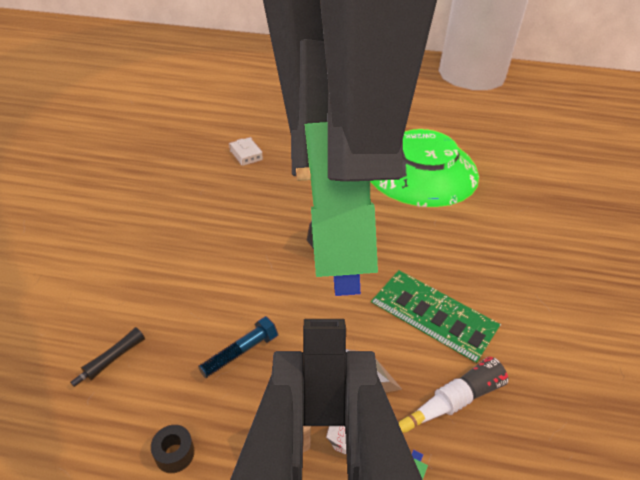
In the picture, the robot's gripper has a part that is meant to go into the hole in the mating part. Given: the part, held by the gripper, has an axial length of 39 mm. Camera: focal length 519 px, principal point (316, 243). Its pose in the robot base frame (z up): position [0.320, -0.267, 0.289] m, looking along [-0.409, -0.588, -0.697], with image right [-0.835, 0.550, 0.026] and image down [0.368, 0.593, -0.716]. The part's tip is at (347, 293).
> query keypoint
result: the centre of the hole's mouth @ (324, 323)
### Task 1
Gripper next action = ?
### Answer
Swing the part's tail end 4° right, pivoting on its tip. Move the part 5.3 mm left and 2.3 mm closer to the camera. Then push it straight in.
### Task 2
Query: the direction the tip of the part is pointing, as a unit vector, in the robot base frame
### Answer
[0.23, 0.51, -0.83]
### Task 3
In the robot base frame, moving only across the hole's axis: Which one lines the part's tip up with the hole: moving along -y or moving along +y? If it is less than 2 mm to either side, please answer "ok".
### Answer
ok
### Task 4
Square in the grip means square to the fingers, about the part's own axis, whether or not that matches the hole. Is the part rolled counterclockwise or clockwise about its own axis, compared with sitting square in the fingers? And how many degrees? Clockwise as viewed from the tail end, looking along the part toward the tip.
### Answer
Clockwise, 28°
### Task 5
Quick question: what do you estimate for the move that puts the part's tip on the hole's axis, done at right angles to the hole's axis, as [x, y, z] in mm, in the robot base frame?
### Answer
[5.5, -1.5, 1.0]
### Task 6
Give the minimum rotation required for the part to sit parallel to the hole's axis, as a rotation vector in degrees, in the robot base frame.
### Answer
[-2, -3, -2]
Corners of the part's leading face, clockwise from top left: (334, 292), (359, 290), (360, 294), (335, 296)
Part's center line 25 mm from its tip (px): (340, 186)
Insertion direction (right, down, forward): [0.00, 0.98, 0.18]
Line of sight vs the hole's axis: 71°
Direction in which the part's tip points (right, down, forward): [0.07, 0.98, 0.18]
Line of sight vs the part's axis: 74°
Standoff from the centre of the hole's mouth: 6.7 mm
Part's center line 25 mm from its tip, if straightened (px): (348, 186)
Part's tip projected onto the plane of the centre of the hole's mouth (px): (347, 320)
